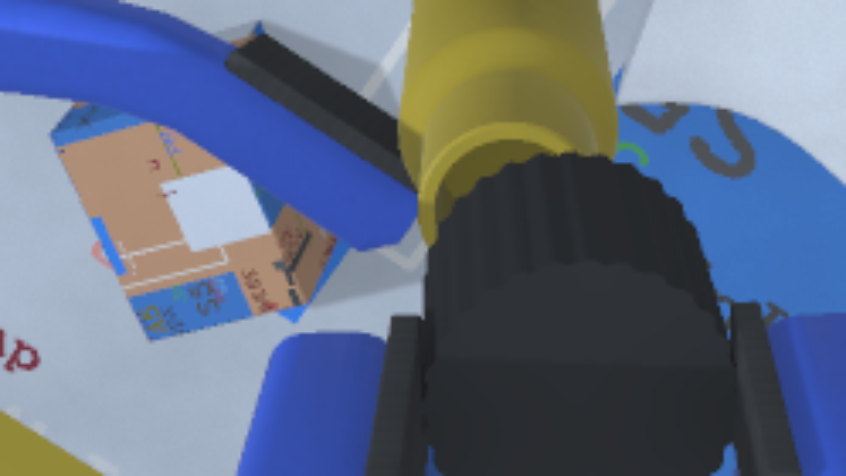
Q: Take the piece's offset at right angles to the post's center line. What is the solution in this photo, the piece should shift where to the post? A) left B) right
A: A

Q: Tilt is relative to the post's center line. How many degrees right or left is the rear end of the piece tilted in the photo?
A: 2° right.

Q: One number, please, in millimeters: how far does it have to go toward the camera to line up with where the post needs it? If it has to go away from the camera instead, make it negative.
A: +1.0 mm
